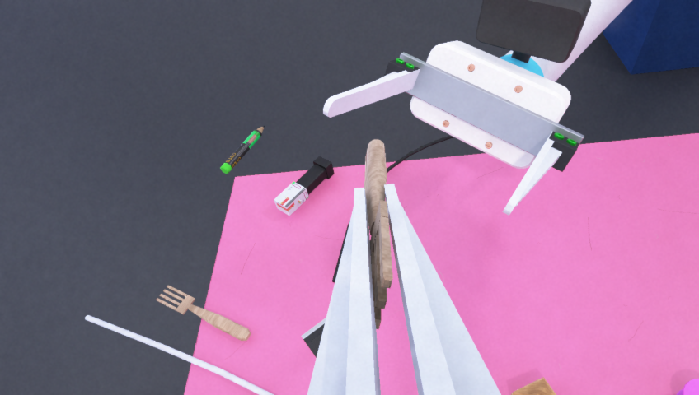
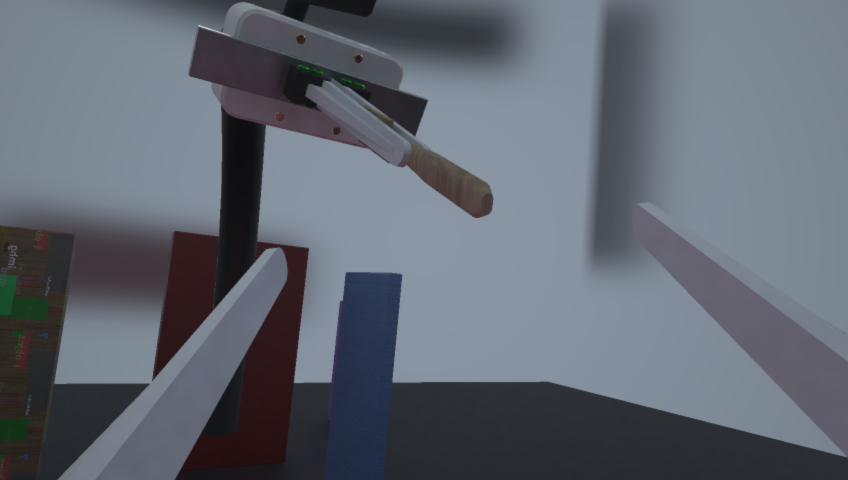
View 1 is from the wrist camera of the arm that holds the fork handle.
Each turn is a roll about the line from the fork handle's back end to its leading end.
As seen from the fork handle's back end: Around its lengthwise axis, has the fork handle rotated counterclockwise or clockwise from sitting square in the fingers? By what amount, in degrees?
Clockwise, 19 degrees
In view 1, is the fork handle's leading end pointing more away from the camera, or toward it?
Away
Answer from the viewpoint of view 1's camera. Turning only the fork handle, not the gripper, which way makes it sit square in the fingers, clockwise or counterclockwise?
Counterclockwise
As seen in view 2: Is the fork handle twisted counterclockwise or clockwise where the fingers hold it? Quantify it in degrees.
Counterclockwise, 19 degrees
